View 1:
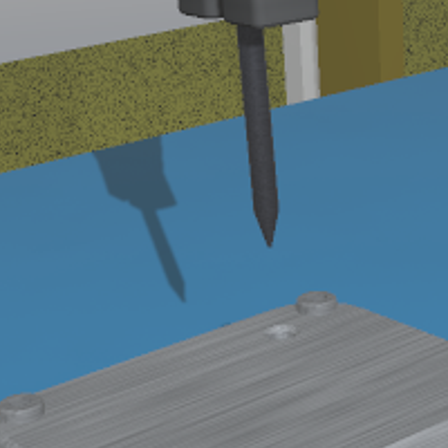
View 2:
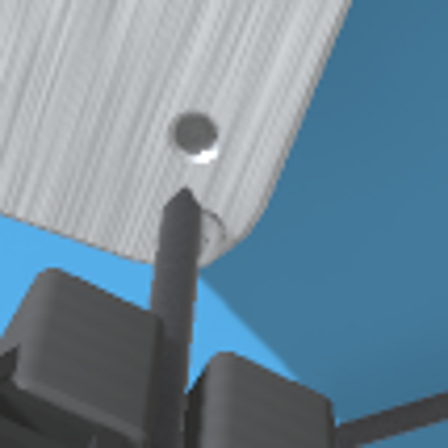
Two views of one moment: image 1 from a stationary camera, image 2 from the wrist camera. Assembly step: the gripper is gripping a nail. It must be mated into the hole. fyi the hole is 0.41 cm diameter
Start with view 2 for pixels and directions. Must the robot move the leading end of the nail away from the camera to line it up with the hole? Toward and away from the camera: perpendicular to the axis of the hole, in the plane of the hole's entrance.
yes
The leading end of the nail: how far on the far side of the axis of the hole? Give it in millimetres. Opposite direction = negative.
-0.9
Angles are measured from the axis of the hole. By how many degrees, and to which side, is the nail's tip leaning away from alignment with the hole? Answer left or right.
2 degrees, left
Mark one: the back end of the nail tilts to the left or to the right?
right
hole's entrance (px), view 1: (281, 332)
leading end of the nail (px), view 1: (269, 247)
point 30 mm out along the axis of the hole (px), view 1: (267, 126)
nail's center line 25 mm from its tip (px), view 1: (253, 67)
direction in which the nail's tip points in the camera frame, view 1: [0.09, 0.93, 0.37]
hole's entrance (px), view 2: (194, 137)
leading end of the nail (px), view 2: (185, 188)
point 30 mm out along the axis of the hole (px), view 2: (161, 288)
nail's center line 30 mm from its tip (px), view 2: (163, 371)
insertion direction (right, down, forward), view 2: [0.04, -0.44, 0.90]
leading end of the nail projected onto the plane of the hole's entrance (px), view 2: (198, 129)
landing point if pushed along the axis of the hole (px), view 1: (275, 334)
